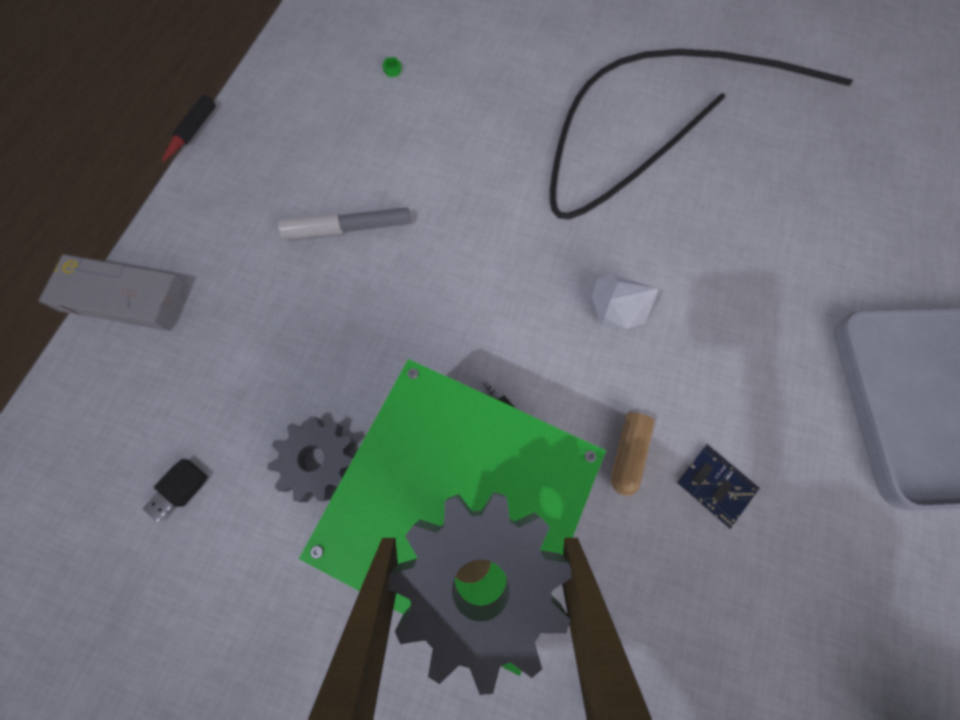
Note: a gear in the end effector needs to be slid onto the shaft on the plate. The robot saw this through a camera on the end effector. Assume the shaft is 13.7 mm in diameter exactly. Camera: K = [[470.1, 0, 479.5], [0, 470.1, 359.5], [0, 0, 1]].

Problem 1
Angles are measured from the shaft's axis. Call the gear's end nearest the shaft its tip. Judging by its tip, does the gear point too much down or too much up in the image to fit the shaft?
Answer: up
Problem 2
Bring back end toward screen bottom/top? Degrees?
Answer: Toward screen top, 6°
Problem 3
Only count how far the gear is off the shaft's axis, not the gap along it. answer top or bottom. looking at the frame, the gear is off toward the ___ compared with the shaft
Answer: bottom
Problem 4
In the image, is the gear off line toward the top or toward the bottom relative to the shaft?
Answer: Toward the bottom
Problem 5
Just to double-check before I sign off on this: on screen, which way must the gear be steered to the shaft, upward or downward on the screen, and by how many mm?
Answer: Upward, 3 mm
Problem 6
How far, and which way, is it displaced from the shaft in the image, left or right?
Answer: 3 mm right
